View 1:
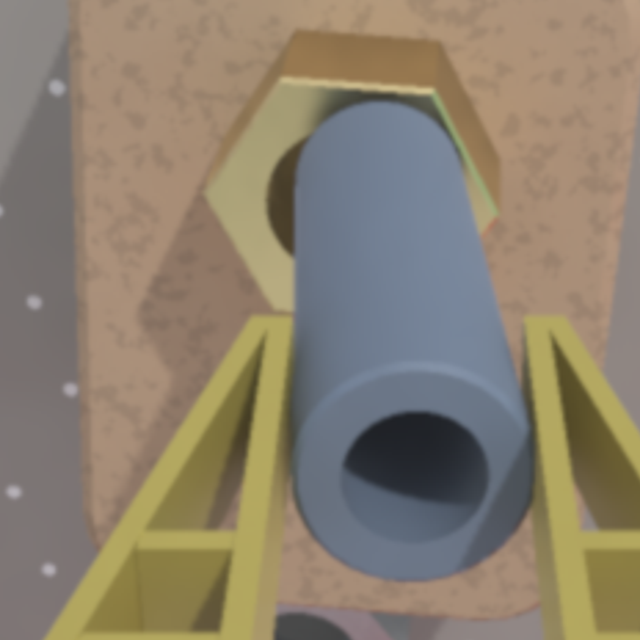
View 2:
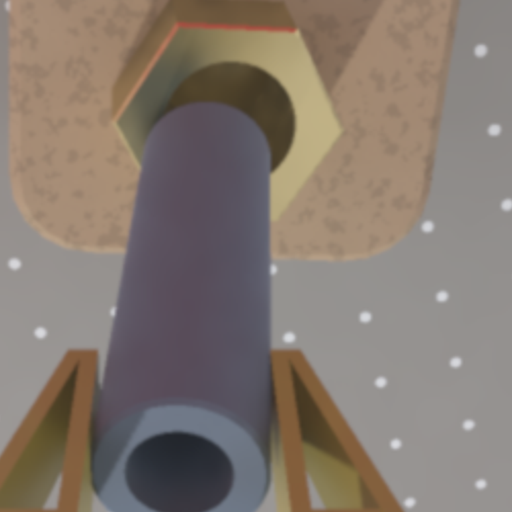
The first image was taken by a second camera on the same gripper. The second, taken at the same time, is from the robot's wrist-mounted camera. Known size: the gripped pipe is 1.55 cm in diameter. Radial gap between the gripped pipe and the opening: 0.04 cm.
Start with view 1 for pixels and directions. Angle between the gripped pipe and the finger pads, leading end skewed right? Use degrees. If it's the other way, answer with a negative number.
-3
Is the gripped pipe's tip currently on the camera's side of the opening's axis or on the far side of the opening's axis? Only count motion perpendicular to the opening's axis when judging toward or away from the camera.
camera's side
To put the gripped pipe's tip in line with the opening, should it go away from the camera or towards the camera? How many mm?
4 mm away
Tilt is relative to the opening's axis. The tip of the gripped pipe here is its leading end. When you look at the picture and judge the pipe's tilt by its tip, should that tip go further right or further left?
The tip should go further right.
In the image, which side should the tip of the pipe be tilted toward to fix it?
Right
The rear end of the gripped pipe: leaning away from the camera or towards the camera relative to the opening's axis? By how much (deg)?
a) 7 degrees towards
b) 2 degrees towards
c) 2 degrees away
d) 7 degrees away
a
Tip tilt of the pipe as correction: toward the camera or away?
As correction, the tip should be tilted 7° toward the camera.
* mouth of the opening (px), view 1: (350, 205)
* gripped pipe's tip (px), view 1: (379, 182)
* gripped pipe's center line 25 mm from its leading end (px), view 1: (390, 279)
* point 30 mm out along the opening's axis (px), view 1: (320, 362)
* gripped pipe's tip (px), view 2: (206, 161)
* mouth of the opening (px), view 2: (229, 127)
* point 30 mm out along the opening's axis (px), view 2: (254, 223)
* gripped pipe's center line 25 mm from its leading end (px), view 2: (197, 266)
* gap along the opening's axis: 2 mm
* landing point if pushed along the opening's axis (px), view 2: (205, 154)
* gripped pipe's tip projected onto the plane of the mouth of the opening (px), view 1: (380, 172)
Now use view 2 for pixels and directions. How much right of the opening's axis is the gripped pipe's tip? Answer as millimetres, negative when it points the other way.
-4
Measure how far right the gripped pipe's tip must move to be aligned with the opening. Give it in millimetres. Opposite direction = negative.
4
